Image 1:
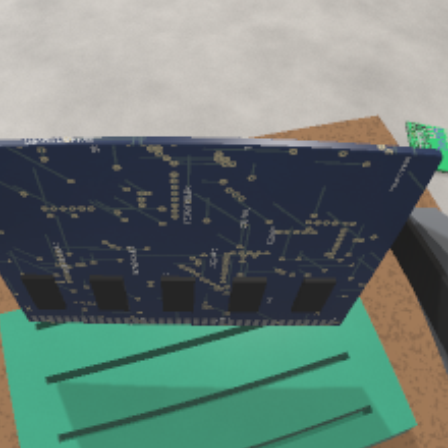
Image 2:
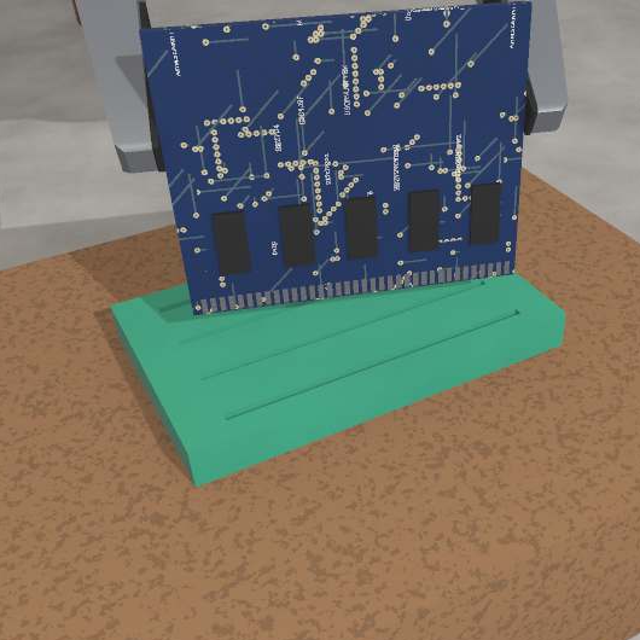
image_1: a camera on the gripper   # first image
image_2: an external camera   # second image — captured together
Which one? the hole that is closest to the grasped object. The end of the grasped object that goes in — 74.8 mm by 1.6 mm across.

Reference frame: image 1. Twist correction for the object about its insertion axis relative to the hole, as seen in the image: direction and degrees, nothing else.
counterclockwise 17°
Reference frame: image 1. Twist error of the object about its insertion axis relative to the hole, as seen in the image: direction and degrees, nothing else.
clockwise 17°
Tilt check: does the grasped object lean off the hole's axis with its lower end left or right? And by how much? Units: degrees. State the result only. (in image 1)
0°
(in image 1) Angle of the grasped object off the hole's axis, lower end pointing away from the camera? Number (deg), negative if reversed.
+1
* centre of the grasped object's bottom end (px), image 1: (184, 322)
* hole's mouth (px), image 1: (191, 343)
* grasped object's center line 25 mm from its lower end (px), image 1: (185, 271)
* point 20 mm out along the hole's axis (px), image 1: (193, 308)
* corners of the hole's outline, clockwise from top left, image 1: (49, 376), (320, 302), (323, 309), (51, 383)
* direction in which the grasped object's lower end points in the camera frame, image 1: [0.00, 0.49, 0.87]
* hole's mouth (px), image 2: (352, 326)
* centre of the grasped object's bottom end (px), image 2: (358, 292)
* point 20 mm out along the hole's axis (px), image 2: (347, 254)
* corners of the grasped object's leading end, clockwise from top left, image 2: (200, 311), (505, 272), (507, 275), (200, 315)
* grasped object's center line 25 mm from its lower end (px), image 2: (352, 194)
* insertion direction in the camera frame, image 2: [0.01, 0.79, 0.61]
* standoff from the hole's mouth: 1.01 cm
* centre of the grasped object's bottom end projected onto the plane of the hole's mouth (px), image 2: (360, 328)
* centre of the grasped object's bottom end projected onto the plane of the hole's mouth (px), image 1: (184, 339)
